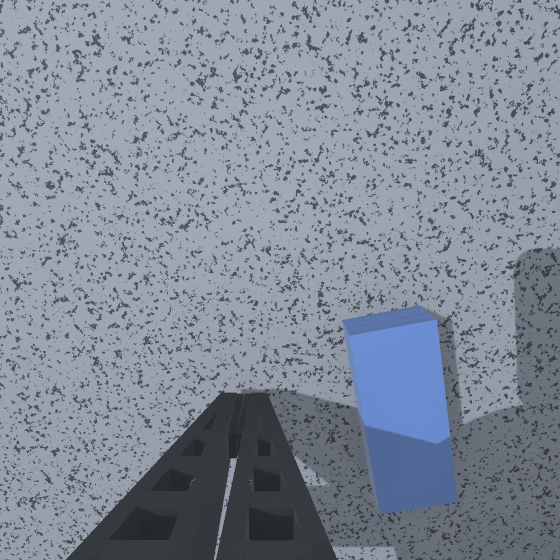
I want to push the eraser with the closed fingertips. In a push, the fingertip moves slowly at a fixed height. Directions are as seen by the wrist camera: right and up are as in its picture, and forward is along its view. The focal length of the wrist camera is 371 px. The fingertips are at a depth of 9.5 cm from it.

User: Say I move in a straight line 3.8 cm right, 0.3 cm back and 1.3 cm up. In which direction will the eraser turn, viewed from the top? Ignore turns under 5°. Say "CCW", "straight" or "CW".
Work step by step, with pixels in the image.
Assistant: The push goes from (244, 404) to (398, 355).
In the image, it goes mostly right.
The center of mass is at (399, 410).
The push's line passes above the center of mass.
Pushing right, above the center of mass, turns it clockwise.
Answer: CW

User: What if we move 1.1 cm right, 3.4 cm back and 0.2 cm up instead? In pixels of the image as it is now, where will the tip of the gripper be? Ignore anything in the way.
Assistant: (290, 459)

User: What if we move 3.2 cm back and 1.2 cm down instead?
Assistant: (226, 537)
